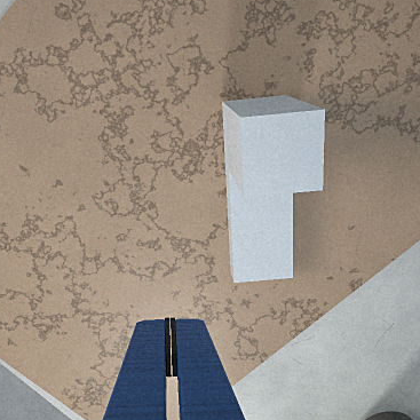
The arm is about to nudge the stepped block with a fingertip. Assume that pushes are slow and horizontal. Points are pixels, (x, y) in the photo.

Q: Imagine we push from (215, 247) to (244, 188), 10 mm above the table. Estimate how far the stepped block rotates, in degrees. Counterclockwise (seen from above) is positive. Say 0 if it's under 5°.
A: 20
